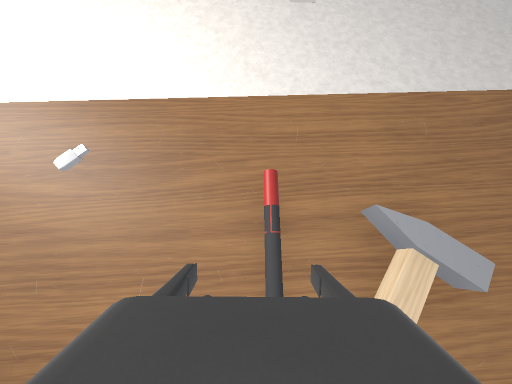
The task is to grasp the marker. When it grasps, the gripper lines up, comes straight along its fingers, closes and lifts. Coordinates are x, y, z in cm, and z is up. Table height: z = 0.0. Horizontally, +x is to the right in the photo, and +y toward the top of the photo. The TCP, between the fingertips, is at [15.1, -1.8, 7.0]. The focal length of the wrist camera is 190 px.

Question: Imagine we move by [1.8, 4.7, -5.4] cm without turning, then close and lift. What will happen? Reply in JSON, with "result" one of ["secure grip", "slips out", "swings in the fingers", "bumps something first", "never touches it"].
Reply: {"result": "slips out"}
